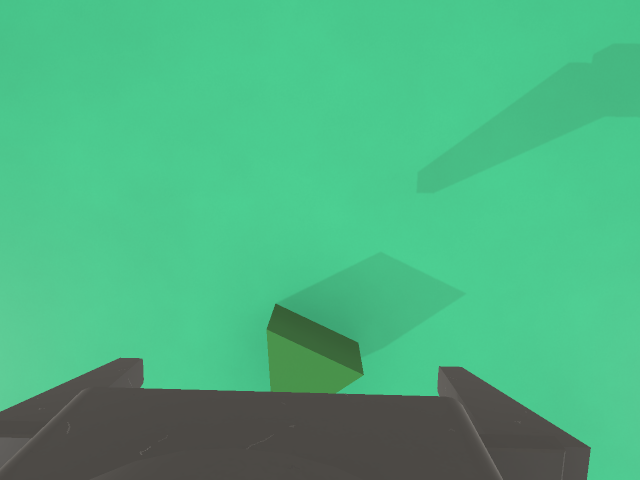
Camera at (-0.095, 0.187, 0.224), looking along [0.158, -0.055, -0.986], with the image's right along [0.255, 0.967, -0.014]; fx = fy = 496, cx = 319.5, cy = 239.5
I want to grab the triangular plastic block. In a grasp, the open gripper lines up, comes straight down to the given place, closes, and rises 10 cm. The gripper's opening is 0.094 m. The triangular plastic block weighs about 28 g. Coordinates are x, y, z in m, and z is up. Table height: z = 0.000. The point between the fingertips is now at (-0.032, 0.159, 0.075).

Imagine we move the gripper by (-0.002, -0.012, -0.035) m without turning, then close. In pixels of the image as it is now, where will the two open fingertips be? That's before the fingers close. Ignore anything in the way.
(145, 334) and (387, 341)

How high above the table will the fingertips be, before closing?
0.041 m

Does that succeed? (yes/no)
no

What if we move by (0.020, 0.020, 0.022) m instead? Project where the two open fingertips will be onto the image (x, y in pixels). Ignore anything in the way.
(204, 451) and (540, 460)

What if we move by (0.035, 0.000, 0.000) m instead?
(176, 466) and (460, 474)

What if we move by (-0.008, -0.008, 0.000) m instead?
(110, 353) and (406, 361)

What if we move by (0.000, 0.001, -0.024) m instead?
(168, 342) and (425, 349)

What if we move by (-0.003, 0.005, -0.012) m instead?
(168, 343) and (442, 350)

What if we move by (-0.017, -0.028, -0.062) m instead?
(121, 290) and (334, 295)
